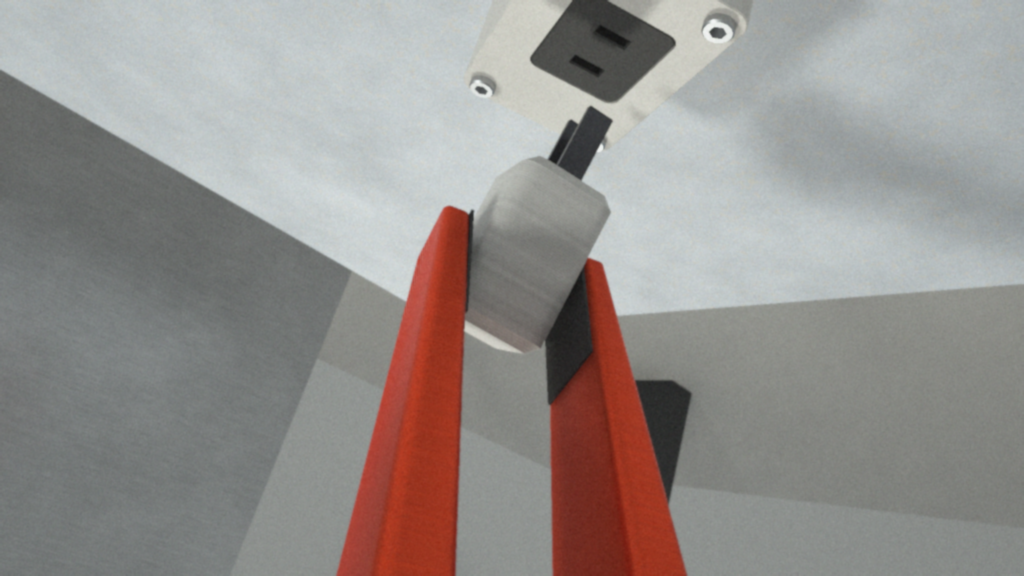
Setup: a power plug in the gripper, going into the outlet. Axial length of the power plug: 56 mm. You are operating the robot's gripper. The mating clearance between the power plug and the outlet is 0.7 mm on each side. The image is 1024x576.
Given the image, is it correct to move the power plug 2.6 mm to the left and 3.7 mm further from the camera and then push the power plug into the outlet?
Not yet. That move goes the wrong way. Tilt the power plug's back end 11 deg to the right and 12 deg nearer to the camera, pivoting on its tip. Move the power plug 2.6 mm to the left and 3.7 mm nearer to the camera. Then push it straight in.
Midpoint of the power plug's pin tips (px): (590, 119)
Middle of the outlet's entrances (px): (599, 52)
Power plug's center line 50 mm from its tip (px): (488, 310)
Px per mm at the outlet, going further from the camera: 2.8
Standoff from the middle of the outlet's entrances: 15.8 mm
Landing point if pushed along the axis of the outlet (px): (606, 65)
